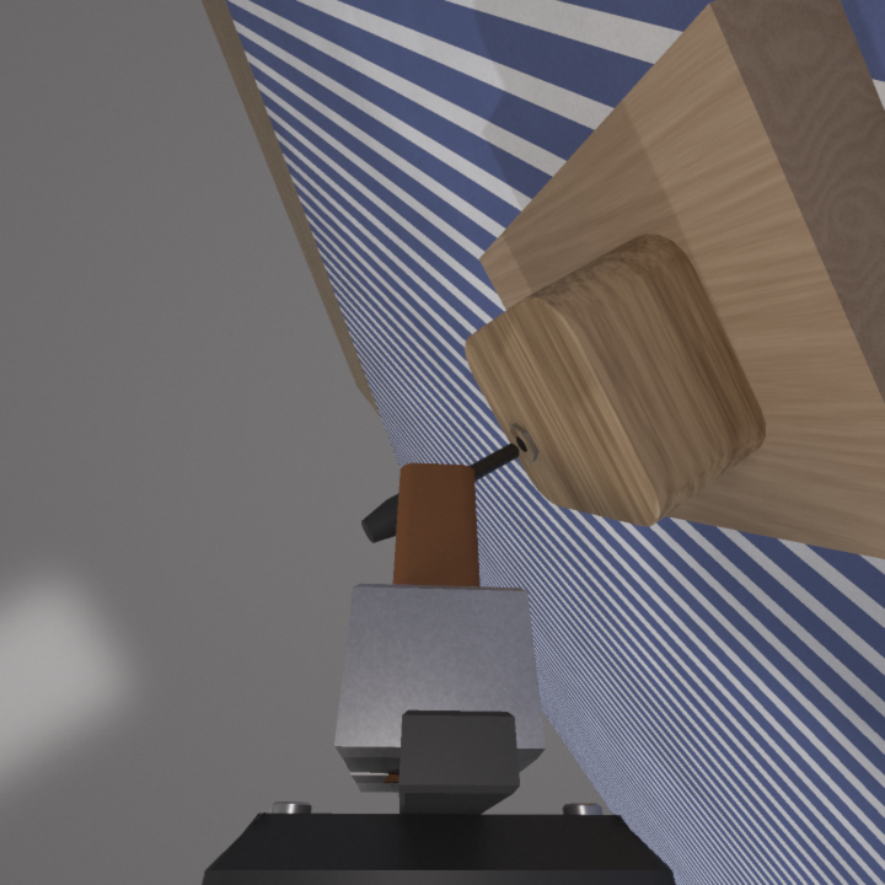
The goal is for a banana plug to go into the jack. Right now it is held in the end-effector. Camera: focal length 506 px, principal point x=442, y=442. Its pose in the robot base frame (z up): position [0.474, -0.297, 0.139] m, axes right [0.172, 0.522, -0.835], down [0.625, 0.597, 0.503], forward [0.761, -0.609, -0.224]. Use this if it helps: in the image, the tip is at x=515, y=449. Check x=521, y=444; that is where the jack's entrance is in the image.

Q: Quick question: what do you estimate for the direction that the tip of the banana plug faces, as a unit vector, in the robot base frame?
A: [0.19, -0.07, -0.98]

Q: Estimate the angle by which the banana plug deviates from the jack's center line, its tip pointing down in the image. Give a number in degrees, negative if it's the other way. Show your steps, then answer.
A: Tip at x=515, y=449
30 mm back along its center line: x=413, y=506
If it were straight, that would be at x=412, y=514
The difference has a component of 6.2 px up in the image
At about 4.42 px/mm, that's 6.2 / 4.42 = 1.4 mm
Its rear end leans asin(1.4 / 30) = 3° that way, so its tip points down in the image
Answer: 3

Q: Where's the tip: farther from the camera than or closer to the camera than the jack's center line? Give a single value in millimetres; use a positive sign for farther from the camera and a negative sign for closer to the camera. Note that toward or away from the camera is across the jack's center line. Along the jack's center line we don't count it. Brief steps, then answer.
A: Tip at x=515, y=449, jack at x=521, y=444
Gap along the axis ≈ 1.8 mm
Pushed straight in, it lands at x=521, y=445
Its miss has a component of 0.9 px farther from the camera
Scale that way ≈ 1.42 px/mm
Offset = 0.9 / 1.42 = 0.6 mm
Answer: 0.6

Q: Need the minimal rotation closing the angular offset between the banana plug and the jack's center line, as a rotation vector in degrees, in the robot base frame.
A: [4, 11, 0]

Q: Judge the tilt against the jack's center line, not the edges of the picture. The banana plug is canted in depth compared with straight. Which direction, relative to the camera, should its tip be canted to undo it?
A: Toward the camera

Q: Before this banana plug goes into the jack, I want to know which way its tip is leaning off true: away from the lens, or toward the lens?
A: Away from the lens

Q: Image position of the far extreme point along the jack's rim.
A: x=518, y=446

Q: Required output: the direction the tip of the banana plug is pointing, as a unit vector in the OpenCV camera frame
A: [0.81, -0.41, 0.41]

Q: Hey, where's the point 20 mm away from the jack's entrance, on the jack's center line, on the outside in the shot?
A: x=453, y=486
